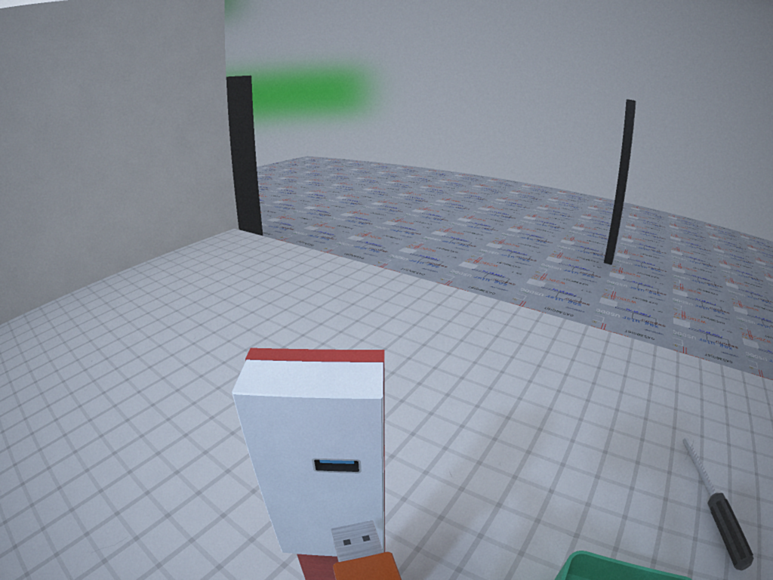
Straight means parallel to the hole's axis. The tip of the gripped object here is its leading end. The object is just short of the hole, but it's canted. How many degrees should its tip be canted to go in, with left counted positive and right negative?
-16°
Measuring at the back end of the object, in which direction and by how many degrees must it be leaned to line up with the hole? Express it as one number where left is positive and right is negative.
+16°
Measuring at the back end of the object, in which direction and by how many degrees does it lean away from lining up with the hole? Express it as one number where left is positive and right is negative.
-16°
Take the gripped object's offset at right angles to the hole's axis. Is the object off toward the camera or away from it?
away
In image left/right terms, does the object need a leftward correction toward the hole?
Yes
